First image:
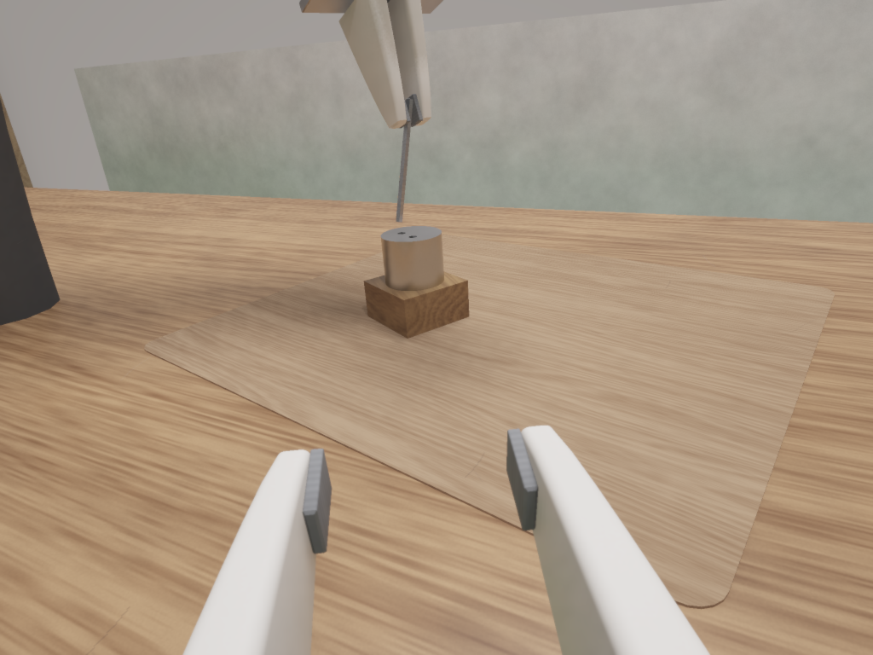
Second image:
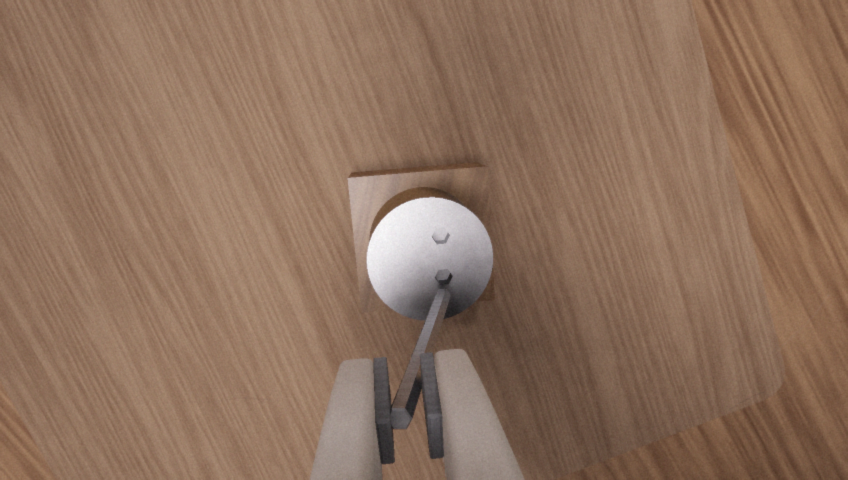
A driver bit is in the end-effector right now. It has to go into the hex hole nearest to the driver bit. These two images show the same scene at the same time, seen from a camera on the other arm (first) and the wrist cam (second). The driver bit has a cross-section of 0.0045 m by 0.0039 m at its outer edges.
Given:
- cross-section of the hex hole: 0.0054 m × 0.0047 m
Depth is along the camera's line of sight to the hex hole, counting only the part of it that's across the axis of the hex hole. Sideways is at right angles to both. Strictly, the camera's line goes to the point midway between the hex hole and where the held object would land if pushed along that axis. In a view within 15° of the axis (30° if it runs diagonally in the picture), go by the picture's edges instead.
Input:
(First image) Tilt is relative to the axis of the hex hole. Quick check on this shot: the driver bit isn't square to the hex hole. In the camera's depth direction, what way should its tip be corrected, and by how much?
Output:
Away from the camera, 6°
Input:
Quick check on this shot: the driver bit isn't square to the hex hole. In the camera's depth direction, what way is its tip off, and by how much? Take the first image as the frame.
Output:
Toward the camera, 6°
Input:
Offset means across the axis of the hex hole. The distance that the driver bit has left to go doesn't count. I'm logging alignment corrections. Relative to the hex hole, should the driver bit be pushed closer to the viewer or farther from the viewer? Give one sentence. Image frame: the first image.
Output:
It should be pushed closer to the viewer.
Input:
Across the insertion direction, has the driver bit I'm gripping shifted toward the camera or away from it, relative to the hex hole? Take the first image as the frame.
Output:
It has shifted away from the camera.
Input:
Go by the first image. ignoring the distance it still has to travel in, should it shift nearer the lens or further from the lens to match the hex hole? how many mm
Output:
nearer the lens, 3.7 mm
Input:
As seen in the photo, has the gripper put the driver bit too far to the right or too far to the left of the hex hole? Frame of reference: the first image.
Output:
It has put it too far to the left.
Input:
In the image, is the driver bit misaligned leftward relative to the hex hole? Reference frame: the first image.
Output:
Yes
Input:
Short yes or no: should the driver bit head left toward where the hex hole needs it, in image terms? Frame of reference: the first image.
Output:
No
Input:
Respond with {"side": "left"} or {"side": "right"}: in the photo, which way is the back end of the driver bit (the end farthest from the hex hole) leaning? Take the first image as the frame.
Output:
{"side": "right"}
